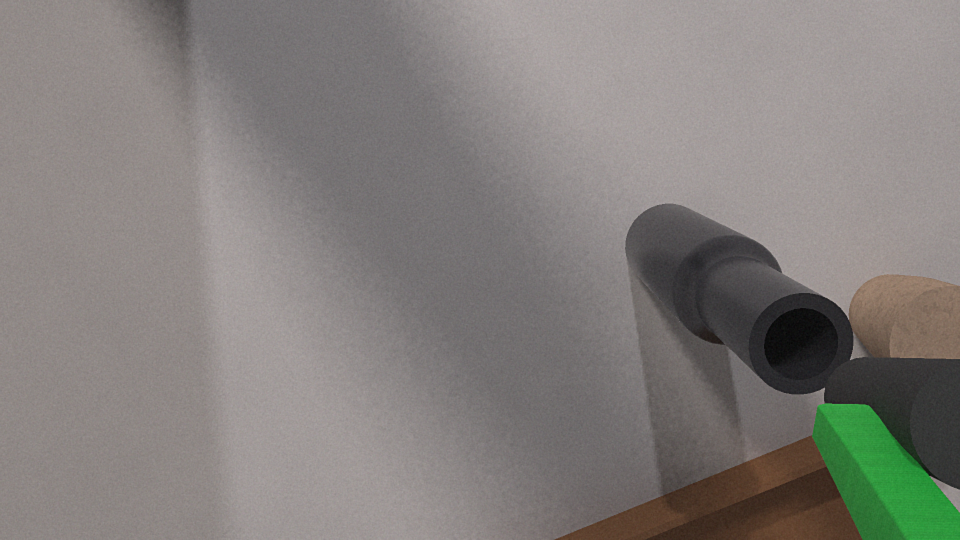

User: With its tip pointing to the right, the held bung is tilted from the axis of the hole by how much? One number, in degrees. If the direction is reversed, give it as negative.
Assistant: +7
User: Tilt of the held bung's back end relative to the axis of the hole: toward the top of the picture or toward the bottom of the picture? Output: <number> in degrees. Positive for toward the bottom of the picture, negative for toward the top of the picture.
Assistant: -14
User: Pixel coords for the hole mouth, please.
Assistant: [801, 344]
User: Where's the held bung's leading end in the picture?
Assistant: [866, 398]
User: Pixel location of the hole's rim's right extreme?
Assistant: [838, 344]
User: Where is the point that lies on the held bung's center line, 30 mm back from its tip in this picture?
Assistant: [941, 416]
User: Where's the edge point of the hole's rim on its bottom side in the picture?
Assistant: [798, 379]
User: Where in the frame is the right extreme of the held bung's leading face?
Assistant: [910, 398]
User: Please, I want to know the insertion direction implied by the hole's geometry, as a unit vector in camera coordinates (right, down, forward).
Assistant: [0.00, -0.17, 0.99]
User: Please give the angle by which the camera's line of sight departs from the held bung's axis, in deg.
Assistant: 16 deg
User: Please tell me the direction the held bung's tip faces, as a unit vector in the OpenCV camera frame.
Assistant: [0.13, 0.07, 0.99]
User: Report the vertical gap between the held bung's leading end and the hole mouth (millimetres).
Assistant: 31.8 mm
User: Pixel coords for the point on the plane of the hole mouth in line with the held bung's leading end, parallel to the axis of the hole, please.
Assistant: [794, 344]
